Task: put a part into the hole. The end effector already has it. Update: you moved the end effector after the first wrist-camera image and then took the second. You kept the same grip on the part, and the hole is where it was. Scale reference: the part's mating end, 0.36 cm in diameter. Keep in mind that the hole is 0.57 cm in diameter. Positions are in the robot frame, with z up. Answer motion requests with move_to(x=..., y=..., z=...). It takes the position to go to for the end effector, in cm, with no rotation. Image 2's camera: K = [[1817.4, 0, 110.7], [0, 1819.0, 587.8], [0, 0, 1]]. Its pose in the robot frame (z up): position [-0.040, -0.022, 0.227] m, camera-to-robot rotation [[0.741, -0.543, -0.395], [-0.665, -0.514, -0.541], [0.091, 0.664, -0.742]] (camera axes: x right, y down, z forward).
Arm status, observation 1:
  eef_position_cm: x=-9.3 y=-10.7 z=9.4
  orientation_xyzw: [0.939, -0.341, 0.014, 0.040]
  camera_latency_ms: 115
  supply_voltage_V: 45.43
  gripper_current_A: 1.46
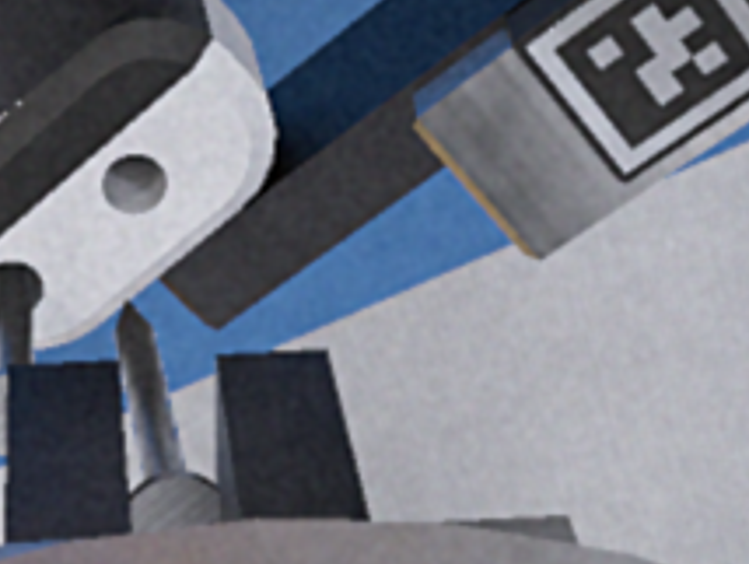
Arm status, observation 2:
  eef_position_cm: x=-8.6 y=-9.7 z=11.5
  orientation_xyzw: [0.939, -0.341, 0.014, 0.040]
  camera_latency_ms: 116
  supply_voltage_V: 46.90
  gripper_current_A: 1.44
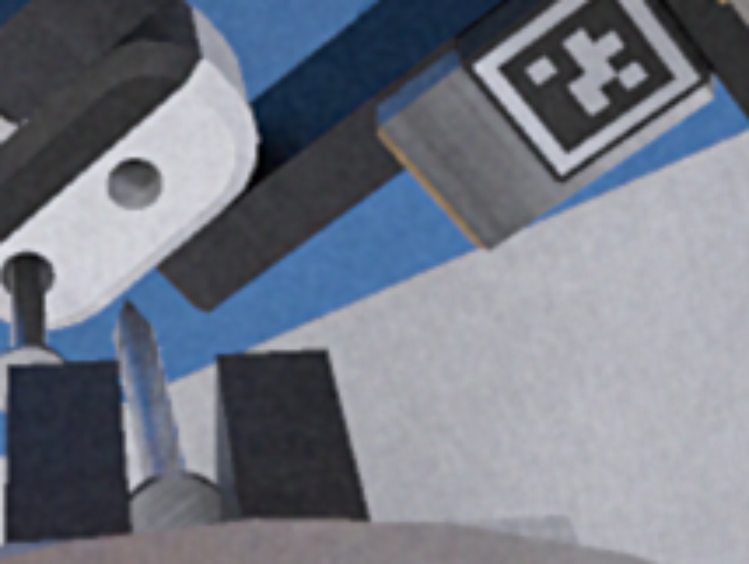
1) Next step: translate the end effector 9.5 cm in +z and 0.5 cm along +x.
move_to(x=-8.1, y=-9.7, z=21.0)
